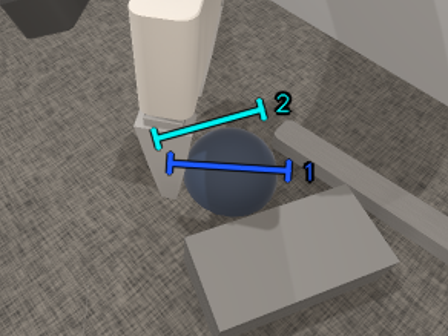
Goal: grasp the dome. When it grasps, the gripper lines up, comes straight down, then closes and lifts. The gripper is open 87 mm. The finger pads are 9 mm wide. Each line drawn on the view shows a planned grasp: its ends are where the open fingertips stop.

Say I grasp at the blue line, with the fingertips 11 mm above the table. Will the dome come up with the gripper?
Yes.
